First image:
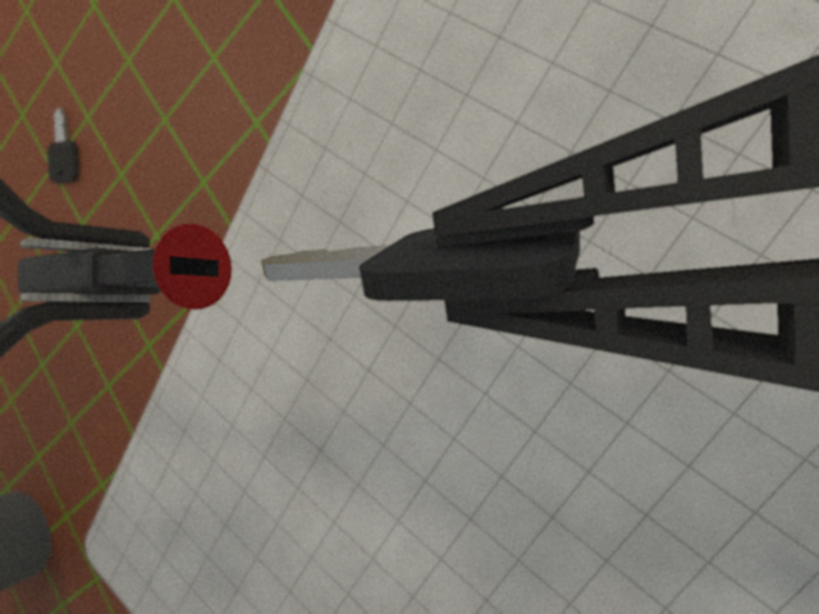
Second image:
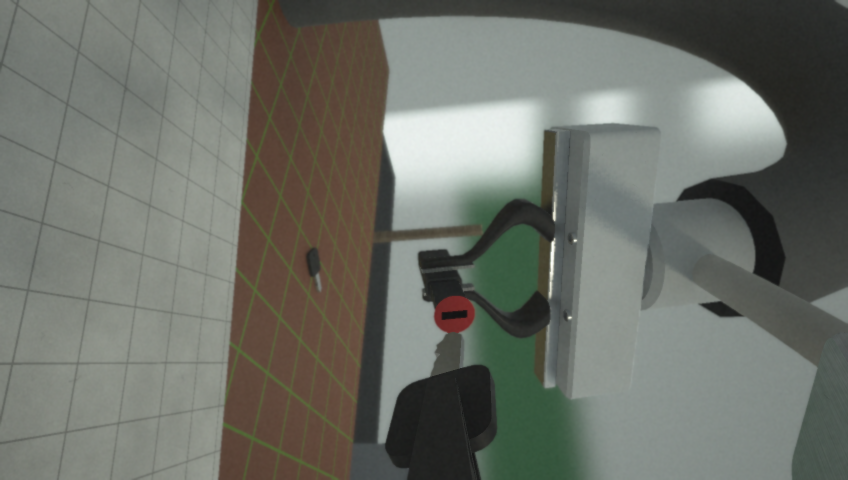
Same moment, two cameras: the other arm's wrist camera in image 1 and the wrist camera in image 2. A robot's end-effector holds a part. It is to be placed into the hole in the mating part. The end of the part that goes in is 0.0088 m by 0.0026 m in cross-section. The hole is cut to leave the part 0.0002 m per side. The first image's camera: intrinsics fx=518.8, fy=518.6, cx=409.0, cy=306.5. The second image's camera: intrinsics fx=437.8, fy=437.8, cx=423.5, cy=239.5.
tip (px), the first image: (267, 265)
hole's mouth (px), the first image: (195, 266)
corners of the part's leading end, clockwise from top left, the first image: (260, 260), (270, 255), (273, 271), (264, 276)
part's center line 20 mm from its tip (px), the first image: (379, 260)
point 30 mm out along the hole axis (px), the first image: (321, 257)
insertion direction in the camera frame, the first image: [-0.82, 0.00, 0.58]
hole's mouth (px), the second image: (454, 314)
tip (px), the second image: (450, 336)
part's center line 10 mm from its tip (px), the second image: (448, 354)
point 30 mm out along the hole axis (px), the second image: (473, 364)
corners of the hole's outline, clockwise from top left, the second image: (441, 312), (467, 309), (467, 317), (441, 320)
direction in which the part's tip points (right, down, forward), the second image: [0.12, -0.33, 0.94]
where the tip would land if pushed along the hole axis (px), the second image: (443, 315)
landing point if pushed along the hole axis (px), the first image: (214, 269)

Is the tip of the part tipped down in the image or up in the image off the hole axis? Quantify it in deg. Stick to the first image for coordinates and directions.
1 degree up

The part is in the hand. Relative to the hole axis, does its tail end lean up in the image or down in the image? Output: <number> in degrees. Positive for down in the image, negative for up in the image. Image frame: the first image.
1

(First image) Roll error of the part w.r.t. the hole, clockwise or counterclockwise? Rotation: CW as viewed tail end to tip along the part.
counterclockwise

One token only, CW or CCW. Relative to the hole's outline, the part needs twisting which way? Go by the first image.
CW

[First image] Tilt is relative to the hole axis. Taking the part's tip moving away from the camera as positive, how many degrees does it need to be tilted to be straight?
13°

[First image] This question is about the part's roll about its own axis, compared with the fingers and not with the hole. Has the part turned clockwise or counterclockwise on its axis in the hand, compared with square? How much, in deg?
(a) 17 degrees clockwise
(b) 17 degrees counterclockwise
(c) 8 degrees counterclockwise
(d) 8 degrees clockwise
c

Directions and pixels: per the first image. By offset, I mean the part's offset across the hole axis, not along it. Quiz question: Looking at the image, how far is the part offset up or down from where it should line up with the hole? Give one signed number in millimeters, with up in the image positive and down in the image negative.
-1 mm

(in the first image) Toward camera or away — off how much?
4 mm away from the camera.

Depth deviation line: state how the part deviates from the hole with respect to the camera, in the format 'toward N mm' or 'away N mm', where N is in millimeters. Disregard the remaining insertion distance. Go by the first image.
away 4 mm

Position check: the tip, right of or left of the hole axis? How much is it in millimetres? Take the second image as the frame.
4 mm left
